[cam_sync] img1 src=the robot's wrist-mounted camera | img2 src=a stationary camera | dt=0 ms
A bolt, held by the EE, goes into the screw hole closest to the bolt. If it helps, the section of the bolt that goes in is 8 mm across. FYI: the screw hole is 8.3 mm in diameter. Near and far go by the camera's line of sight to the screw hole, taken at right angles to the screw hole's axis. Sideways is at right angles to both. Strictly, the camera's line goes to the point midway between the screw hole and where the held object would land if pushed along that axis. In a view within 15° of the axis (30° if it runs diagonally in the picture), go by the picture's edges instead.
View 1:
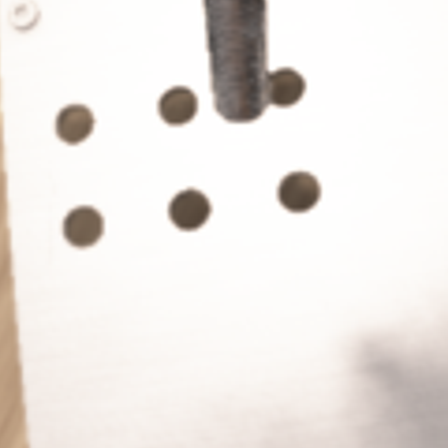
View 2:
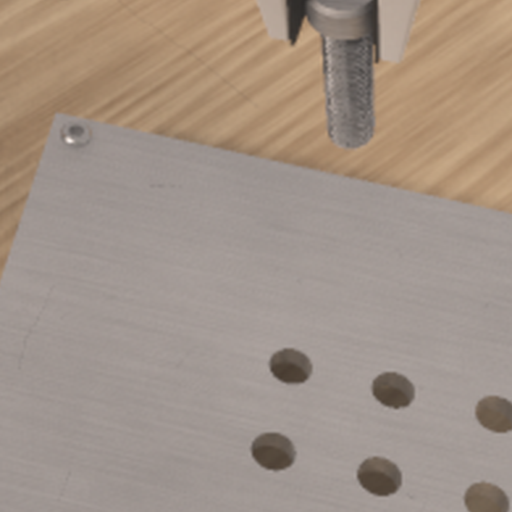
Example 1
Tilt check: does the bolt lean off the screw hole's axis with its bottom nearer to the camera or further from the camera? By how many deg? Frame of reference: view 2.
13° further

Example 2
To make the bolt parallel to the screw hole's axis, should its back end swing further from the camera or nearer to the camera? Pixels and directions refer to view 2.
Further

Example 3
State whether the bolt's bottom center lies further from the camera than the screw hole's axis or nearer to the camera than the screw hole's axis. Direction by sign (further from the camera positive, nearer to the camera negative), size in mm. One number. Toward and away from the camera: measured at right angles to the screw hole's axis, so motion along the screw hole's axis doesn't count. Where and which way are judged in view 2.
5

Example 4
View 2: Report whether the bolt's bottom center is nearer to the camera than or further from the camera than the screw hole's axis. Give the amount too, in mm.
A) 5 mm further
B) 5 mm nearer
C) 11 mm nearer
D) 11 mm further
A

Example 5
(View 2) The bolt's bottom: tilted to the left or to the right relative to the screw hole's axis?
Right

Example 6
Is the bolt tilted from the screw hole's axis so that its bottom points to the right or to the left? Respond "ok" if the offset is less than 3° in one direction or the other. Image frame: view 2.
Right
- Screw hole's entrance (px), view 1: (298, 191)
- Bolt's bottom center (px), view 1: (240, 102)
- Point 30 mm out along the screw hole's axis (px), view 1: (272, 140)
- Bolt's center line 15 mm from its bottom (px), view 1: (236, 34)
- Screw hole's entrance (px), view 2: (290, 366)
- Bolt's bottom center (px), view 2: (351, 130)
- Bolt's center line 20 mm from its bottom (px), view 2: (348, 63)
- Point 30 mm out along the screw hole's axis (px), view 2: (316, 267)
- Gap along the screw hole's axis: 61 mm
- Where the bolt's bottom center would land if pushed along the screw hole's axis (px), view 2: (294, 347)
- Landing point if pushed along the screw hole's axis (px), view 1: (302, 216)

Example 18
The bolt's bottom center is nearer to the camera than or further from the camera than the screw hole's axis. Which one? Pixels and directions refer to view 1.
Nearer
